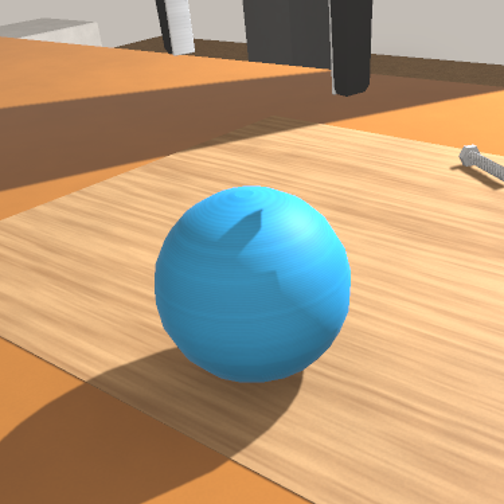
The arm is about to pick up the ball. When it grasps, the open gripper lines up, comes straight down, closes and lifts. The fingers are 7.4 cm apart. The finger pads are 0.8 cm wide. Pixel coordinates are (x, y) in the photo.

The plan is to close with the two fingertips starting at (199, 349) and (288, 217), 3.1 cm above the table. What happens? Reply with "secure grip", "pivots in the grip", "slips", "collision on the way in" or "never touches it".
secure grip
